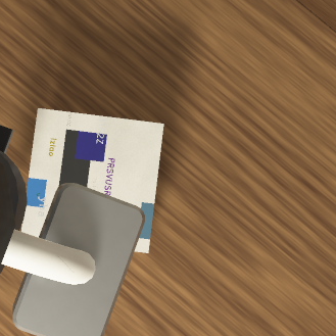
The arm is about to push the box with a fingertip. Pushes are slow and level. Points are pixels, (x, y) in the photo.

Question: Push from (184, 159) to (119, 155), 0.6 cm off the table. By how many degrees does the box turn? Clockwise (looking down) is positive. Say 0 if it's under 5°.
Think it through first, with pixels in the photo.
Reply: In the photo, it goes mostly left.
The center of mass is at (94, 183).
The push's line passes above the center of mass.
Pushing left, above the center of mass, turns it counterclockwise.
Answer: -15
